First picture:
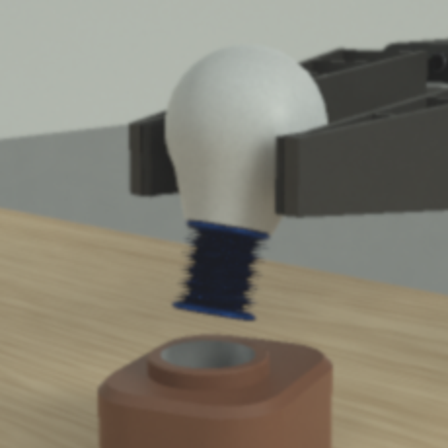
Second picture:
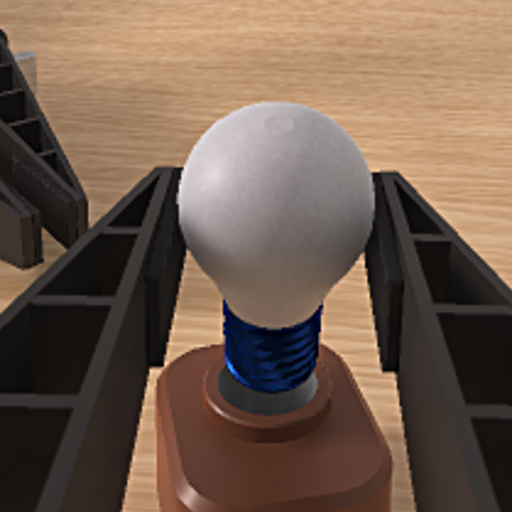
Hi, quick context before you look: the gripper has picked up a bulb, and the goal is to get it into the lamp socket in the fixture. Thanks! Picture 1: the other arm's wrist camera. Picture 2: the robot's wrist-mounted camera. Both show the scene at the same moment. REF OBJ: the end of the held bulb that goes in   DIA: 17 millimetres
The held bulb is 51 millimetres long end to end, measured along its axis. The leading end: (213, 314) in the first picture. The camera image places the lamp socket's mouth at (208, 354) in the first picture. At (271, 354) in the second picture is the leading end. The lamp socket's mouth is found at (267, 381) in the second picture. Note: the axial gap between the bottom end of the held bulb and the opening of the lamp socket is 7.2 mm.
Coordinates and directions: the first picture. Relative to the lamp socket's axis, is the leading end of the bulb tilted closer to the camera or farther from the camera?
Closer

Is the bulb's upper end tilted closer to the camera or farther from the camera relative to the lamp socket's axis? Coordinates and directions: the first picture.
Farther

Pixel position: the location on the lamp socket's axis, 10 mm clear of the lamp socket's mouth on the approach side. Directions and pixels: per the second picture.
(268, 332)

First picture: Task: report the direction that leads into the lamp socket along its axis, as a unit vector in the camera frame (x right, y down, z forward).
[0.01, 0.97, 0.26]

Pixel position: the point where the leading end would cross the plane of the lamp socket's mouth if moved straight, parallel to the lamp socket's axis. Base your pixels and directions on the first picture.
(213, 350)

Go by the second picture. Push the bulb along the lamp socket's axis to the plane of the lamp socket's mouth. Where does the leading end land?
(270, 390)

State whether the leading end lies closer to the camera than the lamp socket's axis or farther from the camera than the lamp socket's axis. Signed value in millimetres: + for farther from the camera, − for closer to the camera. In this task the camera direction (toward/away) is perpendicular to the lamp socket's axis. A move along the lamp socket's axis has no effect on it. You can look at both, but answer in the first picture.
2

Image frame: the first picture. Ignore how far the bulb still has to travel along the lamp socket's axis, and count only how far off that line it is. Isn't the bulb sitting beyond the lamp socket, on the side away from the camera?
Yes

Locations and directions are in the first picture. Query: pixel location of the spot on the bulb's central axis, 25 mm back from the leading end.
(235, 185)
